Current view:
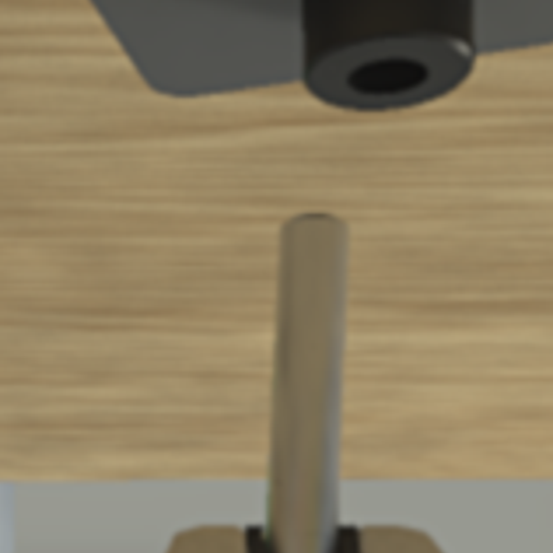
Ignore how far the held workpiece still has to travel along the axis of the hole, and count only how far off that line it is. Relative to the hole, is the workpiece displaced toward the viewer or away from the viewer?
Toward the viewer
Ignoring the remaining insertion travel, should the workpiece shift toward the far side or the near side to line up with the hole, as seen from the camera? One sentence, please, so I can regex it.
It should shift toward the far side.
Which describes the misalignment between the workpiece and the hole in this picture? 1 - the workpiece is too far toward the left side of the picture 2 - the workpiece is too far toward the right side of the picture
1
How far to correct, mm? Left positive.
-6.3 mm
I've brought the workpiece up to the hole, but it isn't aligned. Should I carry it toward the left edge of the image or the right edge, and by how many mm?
The right edge, 6.3 mm
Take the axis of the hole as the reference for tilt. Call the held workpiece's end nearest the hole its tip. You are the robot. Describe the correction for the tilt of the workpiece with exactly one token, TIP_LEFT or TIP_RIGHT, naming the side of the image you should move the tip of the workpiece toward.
TIP_LEFT
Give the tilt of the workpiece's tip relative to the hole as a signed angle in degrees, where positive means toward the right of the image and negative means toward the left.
+3°
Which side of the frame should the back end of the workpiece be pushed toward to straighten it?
Right
